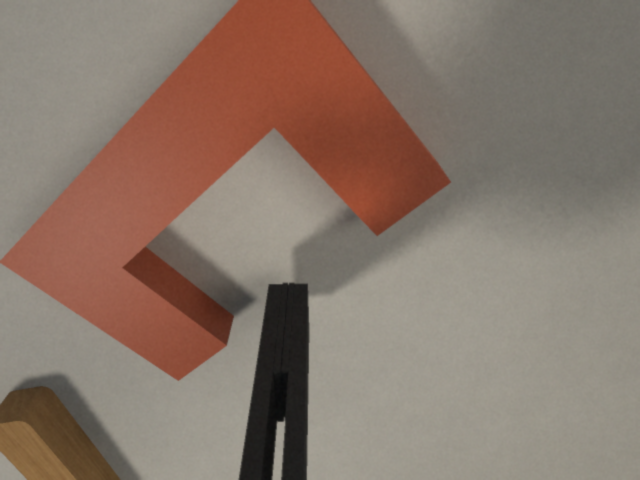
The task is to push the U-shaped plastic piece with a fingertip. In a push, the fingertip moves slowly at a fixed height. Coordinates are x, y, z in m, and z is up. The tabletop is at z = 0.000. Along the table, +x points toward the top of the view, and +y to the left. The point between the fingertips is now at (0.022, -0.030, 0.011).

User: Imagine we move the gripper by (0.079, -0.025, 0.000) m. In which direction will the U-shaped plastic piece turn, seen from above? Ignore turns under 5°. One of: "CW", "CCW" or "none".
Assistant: CCW

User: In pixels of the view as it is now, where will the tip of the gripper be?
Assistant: (380, 48)
